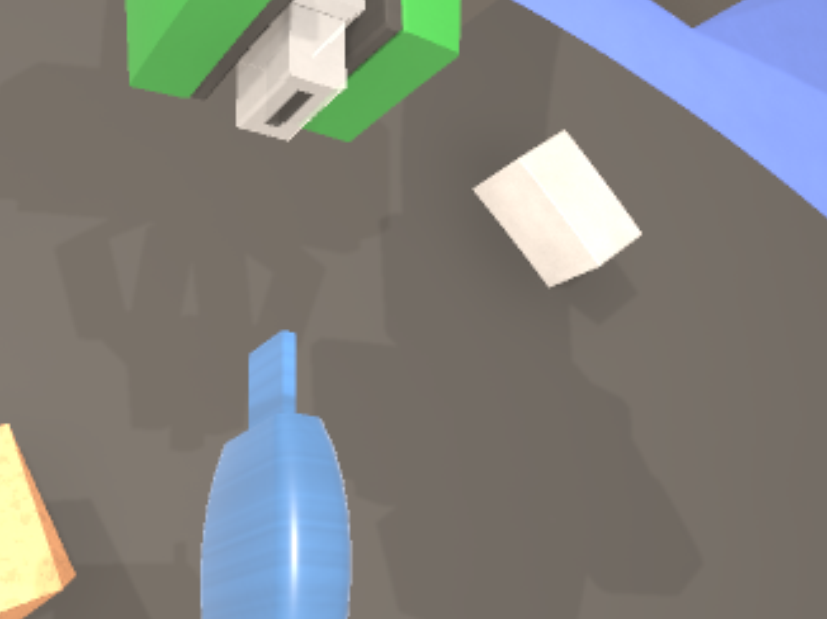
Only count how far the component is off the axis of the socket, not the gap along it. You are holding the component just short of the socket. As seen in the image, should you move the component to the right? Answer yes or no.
Yes
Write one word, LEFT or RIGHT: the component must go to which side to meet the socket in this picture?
RIGHT
